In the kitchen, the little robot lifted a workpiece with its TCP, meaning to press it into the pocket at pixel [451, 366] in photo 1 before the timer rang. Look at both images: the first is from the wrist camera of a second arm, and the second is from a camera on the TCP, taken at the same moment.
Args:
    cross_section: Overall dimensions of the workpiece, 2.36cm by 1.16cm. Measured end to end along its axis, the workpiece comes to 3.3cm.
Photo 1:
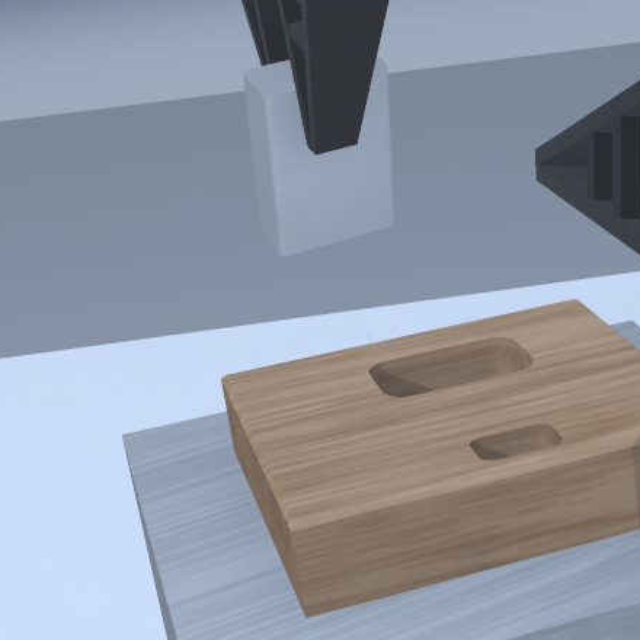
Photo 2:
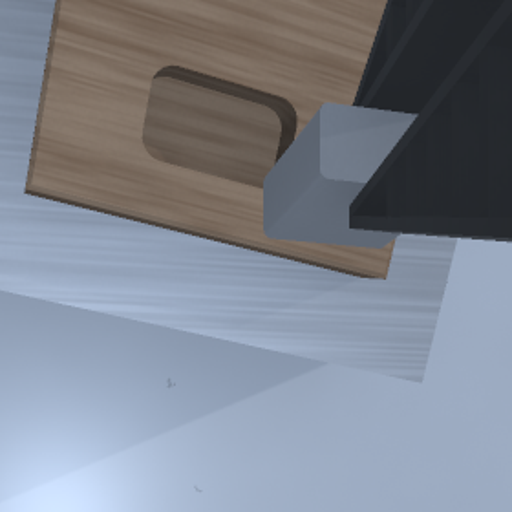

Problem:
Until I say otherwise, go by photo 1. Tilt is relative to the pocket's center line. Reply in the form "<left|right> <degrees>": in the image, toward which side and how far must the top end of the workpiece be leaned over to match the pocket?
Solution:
left 4
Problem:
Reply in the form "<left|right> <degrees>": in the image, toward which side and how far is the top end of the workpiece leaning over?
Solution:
right 4
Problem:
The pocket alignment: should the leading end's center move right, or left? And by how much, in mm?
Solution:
19.9 mm right
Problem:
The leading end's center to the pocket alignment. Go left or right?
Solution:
right
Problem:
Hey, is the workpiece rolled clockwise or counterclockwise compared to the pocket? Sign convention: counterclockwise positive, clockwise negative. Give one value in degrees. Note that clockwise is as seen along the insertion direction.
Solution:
9
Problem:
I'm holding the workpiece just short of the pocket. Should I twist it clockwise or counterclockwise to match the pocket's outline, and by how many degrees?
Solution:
Clockwise, 9 degrees.
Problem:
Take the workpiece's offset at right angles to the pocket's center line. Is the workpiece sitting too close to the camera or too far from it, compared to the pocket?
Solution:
Too far
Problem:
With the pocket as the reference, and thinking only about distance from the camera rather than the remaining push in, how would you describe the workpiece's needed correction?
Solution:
Closer to the camera
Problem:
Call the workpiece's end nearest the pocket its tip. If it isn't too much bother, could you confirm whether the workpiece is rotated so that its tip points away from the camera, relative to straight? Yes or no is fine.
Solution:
Yes
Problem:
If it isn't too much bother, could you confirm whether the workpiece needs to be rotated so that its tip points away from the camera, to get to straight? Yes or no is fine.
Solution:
No
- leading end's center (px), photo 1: (328, 226)
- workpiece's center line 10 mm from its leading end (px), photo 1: (324, 180)
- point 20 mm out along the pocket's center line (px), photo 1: (440, 269)
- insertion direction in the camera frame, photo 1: [0.09, 0.90, 0.42]
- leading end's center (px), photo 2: (325, 212)
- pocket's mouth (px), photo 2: (221, 128)
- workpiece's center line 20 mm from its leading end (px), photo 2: (364, 175)
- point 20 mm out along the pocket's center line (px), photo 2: (241, 116)
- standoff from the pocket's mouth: 28.1 mm
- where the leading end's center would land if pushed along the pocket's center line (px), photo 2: (288, 217)
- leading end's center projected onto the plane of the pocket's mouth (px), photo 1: (347, 361)
